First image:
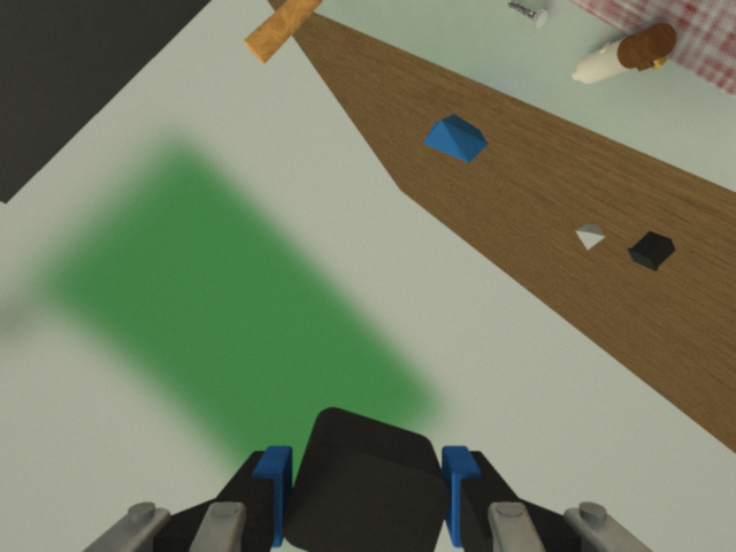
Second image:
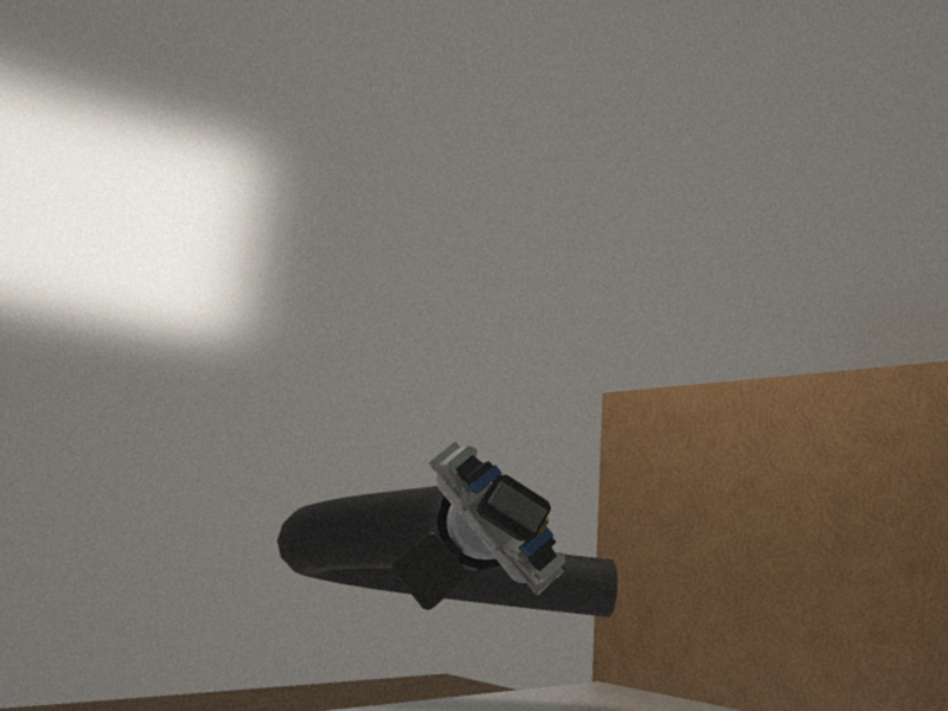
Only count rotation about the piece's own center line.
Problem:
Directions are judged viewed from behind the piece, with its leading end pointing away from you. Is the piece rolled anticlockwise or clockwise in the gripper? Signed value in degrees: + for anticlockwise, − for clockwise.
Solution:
-17.9
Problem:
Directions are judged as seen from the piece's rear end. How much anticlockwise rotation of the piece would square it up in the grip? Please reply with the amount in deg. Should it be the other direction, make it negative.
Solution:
17.9
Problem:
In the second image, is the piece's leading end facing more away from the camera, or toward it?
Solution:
toward
